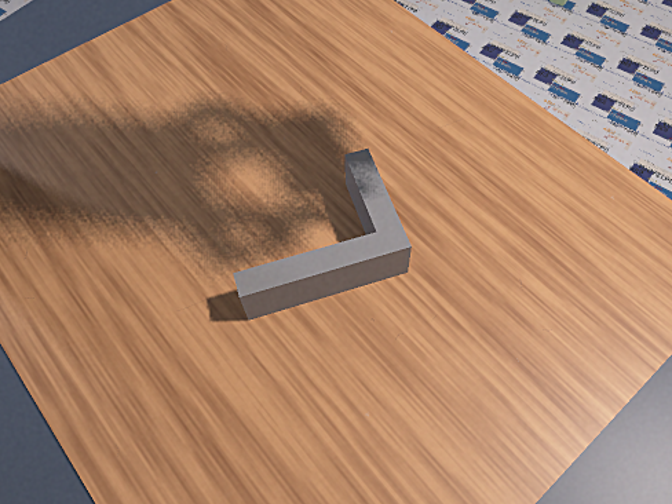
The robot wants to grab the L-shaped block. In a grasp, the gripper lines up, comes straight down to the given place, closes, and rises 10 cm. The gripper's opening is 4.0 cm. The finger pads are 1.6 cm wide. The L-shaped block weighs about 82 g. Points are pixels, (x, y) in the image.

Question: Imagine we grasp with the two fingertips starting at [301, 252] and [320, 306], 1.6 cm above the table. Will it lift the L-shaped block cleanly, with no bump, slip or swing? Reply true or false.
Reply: true
